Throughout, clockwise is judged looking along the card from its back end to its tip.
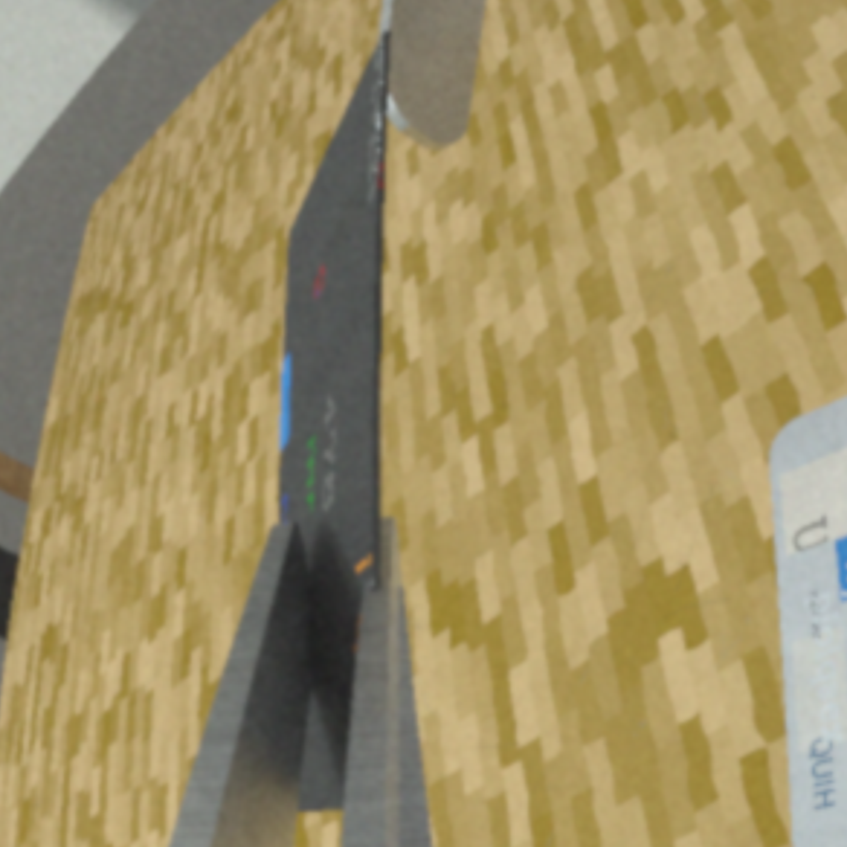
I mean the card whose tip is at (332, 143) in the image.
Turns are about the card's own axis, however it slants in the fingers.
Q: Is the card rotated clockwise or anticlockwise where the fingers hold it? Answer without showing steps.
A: clockwise
